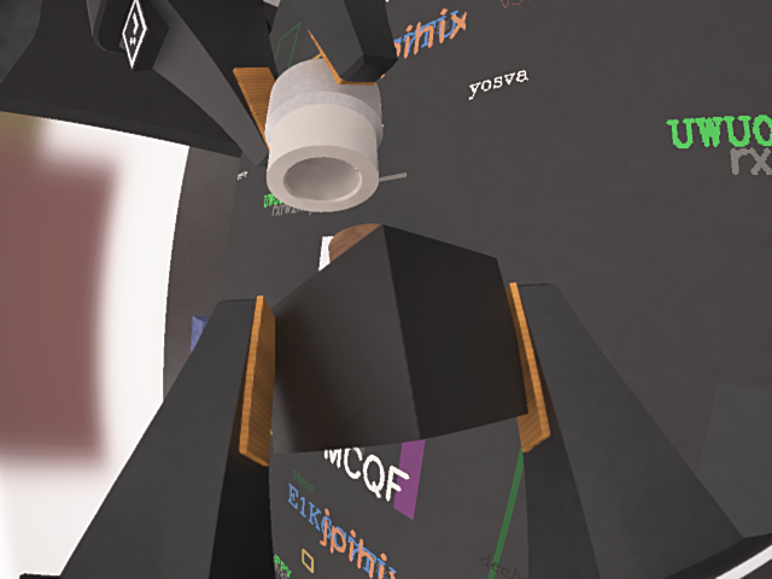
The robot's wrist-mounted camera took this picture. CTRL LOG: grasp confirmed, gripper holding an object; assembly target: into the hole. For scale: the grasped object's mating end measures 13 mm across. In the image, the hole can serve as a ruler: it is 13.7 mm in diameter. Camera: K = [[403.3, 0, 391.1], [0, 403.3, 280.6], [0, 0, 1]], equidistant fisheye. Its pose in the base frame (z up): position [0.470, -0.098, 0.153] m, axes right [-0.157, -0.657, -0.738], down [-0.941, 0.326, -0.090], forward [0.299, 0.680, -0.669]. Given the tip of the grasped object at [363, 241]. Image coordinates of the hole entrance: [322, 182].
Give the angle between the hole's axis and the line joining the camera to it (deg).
53.7°
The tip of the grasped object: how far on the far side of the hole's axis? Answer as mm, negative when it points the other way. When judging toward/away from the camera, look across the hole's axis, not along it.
2.8
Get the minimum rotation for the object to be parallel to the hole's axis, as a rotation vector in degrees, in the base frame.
[0, 4, -3]
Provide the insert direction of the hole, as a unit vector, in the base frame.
[0.99, 0.00, -0.11]
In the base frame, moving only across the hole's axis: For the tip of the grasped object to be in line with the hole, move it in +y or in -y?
+y
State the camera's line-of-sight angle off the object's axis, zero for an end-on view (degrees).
62.7°
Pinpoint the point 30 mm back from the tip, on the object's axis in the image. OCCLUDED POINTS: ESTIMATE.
[390, 412]
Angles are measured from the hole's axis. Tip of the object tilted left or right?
Left
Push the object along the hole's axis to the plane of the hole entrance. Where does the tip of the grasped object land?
[361, 190]
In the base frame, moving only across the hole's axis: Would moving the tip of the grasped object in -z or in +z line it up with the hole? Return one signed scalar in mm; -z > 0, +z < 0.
-7.5
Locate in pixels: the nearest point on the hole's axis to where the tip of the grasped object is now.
[322, 234]
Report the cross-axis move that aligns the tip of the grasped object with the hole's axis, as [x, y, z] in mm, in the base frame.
[0.9, 1.9, 7.5]
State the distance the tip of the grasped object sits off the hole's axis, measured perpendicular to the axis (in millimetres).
7.8 mm
